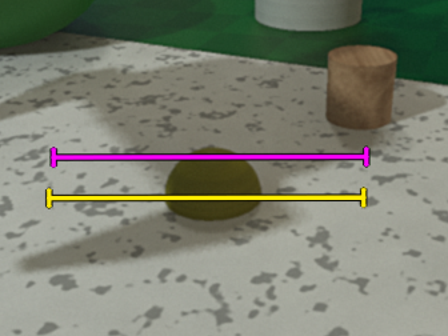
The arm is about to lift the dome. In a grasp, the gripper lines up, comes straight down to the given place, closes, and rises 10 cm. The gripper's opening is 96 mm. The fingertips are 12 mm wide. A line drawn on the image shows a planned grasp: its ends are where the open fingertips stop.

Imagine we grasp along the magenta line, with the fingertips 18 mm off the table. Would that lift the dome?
No.
